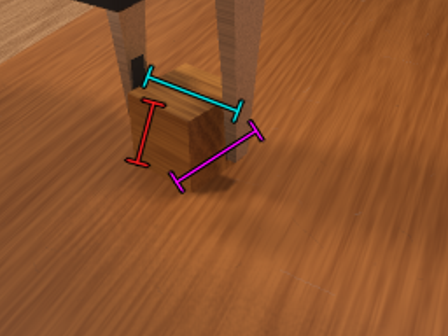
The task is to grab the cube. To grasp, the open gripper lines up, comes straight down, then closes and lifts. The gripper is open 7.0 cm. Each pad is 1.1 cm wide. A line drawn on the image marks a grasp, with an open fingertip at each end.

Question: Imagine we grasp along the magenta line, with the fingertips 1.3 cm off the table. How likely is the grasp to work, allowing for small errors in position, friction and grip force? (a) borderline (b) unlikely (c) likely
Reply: c
